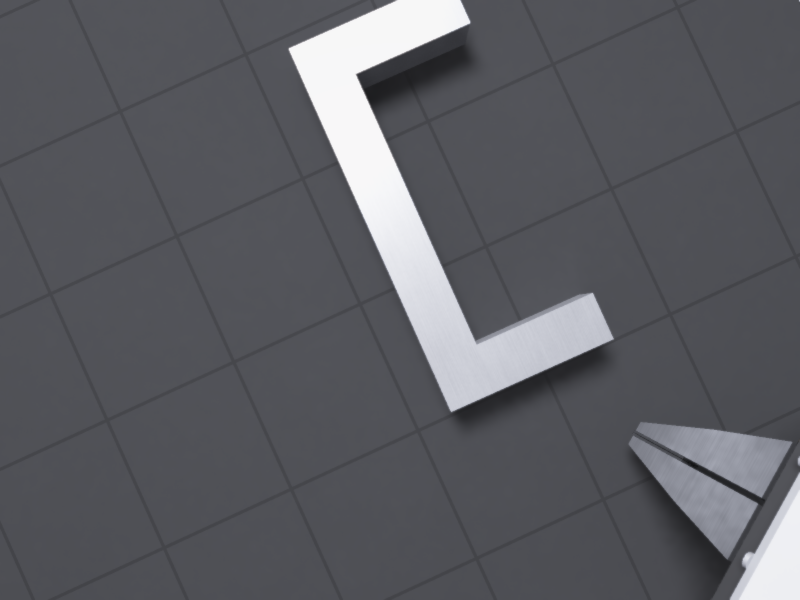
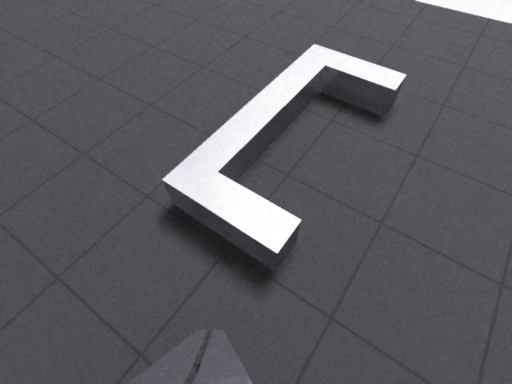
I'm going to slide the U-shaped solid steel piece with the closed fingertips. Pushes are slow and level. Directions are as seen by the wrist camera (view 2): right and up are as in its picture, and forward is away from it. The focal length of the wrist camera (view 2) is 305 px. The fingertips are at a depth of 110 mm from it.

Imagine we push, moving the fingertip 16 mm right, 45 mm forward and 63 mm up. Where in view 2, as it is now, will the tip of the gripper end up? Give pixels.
[254, 176]

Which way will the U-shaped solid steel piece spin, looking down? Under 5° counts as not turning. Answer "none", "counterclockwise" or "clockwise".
none

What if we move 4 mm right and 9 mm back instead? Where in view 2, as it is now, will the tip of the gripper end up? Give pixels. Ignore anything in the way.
[220, 357]

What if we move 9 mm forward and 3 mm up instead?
[214, 325]
